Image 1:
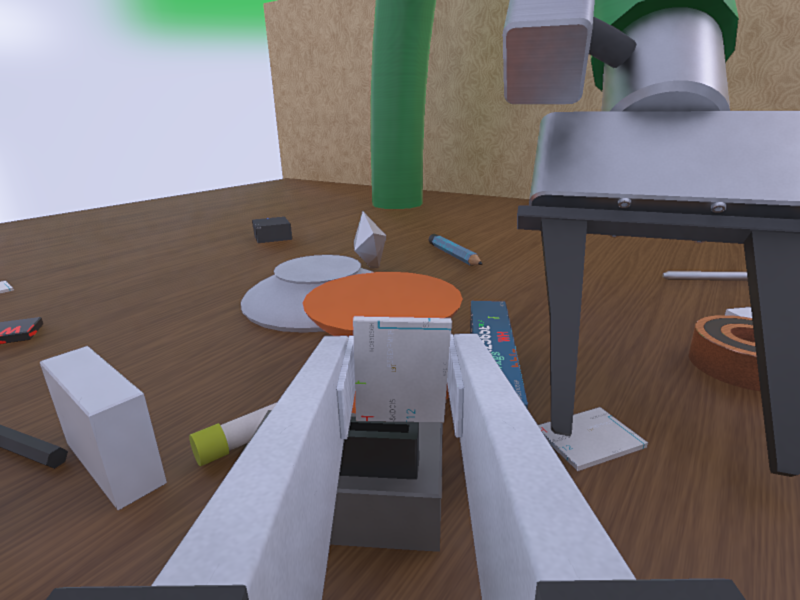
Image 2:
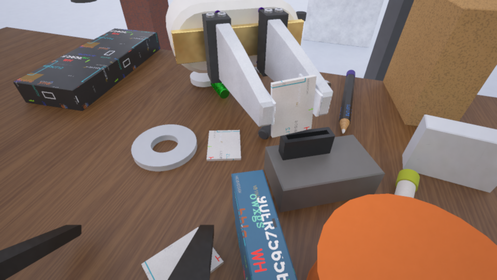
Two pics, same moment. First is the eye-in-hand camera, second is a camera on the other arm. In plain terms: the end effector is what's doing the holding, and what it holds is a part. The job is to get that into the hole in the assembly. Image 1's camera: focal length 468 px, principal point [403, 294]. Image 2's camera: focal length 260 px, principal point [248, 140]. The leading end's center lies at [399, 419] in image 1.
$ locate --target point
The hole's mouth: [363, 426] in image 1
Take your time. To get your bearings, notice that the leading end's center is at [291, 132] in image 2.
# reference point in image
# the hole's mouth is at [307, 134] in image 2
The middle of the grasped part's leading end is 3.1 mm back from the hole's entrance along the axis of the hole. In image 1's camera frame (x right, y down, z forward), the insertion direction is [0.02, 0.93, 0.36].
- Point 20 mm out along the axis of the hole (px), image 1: [359, 364]
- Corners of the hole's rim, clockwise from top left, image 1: [320, 420], [409, 424], [408, 433], [316, 429]
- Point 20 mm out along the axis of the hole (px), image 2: [313, 105]
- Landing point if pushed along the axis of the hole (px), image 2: [290, 136]
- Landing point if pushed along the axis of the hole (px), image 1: [400, 428]
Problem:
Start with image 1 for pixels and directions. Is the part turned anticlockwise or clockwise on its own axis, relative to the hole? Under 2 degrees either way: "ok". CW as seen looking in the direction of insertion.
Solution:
Anticlockwise
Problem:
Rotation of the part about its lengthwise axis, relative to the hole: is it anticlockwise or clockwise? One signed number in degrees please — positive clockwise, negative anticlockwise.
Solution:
-5.2
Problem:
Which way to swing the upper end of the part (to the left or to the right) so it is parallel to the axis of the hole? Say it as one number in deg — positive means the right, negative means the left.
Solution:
-2.0
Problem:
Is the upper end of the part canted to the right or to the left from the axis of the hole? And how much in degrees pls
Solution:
Right, 2.0 degrees
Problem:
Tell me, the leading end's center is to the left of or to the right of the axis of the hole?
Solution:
Right
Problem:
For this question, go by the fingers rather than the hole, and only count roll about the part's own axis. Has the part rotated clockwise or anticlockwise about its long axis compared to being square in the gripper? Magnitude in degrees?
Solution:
Clockwise, 0.1 degrees
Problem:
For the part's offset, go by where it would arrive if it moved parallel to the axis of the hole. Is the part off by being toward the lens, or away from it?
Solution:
Toward the lens, 1.9 mm.
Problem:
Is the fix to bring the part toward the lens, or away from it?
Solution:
Away from the lens, 1.9 mm.
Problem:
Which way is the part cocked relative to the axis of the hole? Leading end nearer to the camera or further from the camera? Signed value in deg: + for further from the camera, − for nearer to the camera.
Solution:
6.0
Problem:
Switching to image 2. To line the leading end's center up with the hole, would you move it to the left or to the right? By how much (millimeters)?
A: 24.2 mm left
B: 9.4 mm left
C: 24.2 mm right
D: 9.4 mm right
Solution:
D
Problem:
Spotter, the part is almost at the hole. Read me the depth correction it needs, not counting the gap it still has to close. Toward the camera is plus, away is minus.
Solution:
-4.6 mm
